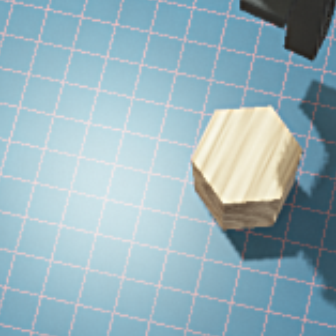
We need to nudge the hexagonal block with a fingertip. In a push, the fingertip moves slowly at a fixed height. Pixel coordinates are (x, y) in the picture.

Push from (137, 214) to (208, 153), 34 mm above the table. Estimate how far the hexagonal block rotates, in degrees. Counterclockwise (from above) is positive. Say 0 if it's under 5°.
-23
